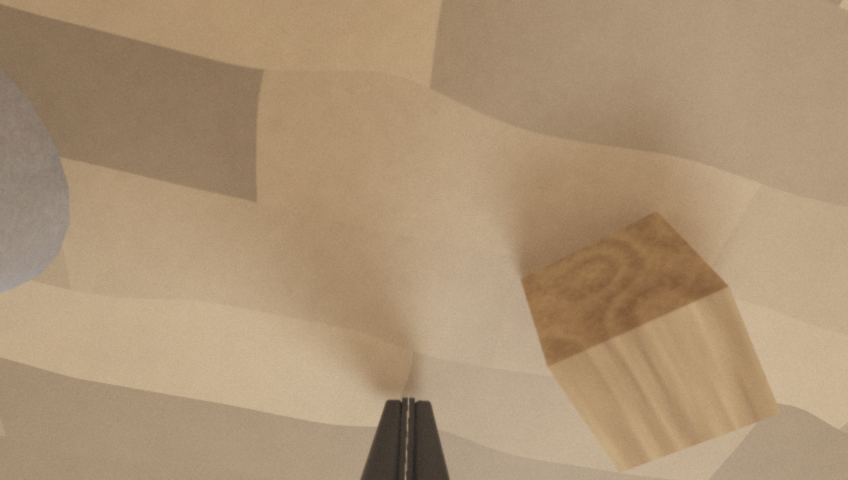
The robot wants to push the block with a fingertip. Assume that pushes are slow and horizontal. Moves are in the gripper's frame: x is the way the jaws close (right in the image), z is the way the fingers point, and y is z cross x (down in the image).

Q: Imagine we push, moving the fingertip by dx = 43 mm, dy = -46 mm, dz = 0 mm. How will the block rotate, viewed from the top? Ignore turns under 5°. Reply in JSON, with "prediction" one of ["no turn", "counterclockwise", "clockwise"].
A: {"prediction": "clockwise"}
